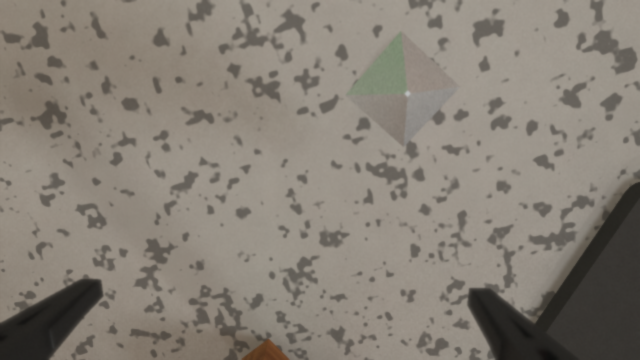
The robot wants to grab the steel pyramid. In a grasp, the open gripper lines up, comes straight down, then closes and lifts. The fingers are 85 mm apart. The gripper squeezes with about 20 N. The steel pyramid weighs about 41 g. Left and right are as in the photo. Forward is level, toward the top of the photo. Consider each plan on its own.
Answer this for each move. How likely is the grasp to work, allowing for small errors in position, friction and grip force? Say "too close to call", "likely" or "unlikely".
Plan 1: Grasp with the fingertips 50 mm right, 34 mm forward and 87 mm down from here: unlikely
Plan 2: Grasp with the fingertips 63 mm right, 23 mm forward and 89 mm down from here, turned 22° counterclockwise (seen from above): unlikely
